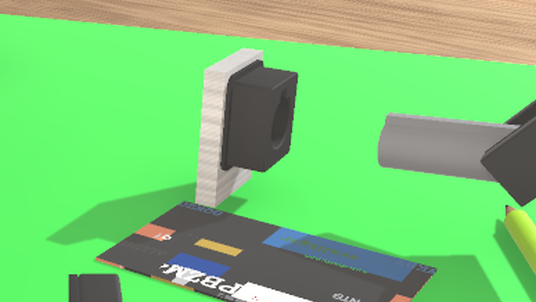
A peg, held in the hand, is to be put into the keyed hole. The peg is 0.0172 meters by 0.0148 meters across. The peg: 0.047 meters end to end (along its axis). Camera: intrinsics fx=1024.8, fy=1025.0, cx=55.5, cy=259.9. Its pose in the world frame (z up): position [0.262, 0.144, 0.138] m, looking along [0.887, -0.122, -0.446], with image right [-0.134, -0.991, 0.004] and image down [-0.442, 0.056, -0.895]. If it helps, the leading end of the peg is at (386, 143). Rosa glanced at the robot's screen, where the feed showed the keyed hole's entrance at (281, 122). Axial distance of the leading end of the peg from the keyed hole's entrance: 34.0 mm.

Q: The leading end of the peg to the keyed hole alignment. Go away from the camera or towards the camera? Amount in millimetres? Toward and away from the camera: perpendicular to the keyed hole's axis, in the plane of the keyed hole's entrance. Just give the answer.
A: 3 mm towards

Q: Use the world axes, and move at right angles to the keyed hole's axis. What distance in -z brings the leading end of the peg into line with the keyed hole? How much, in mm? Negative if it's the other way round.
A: -2

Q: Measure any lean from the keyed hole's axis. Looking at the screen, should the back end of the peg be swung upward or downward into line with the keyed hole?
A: downward

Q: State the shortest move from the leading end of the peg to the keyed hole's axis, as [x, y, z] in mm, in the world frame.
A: [-1.9, 1.6, 1.6]

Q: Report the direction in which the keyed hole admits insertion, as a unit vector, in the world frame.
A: [0.64, 0.77, 0.00]

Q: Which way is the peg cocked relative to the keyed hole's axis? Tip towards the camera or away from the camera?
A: away

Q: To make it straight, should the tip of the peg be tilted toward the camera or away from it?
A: The tip should be tilted 6° toward the camera.
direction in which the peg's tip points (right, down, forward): [-0.80, -0.18, 0.58]
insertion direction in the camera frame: [-0.85, -0.24, 0.47]
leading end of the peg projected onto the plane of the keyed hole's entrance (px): (283, 124)
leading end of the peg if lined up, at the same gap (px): (384, 141)
